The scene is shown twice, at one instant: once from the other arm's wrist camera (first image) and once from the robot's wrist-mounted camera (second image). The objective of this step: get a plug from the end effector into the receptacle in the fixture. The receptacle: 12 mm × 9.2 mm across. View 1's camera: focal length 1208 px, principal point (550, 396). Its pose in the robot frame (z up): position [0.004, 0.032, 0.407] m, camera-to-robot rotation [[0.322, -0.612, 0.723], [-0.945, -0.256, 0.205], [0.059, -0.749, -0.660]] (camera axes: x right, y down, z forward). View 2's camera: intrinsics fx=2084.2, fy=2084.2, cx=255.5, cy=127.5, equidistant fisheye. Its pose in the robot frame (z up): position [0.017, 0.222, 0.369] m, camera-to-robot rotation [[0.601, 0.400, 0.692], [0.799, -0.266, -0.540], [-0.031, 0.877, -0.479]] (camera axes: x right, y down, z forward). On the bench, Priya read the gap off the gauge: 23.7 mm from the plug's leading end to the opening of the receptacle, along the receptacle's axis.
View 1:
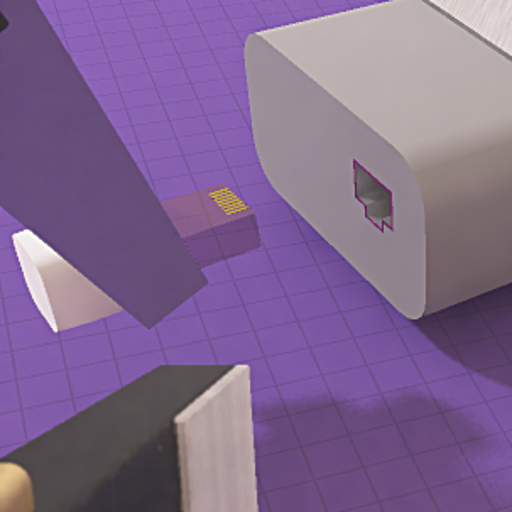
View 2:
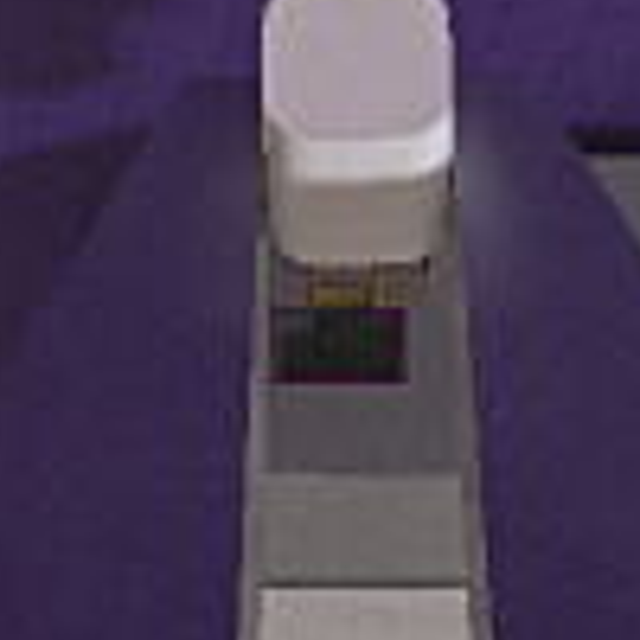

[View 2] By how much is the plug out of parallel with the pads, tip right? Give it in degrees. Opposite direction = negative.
-1
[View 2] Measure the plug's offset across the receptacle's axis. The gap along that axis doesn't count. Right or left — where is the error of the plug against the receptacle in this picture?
Right
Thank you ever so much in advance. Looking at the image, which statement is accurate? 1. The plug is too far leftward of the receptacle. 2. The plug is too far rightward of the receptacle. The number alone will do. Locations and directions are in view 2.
2
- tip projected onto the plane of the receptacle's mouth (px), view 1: (367, 175)
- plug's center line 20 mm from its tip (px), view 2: (356, 157)
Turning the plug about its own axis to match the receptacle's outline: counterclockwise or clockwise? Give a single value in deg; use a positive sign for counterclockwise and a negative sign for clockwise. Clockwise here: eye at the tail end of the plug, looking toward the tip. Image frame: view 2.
-2
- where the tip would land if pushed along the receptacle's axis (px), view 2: (357, 374)
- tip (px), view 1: (243, 214)
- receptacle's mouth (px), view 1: (373, 195)
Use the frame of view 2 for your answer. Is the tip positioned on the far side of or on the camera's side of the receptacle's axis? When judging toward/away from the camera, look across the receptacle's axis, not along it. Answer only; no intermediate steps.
camera's side
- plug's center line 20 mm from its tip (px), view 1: (127, 253)
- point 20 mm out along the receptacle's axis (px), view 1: (270, 228)
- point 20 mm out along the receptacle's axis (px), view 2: (337, 257)
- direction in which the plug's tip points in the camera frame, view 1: [0.80, -0.38, 0.46]
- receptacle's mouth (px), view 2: (339, 344)
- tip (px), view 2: (356, 271)
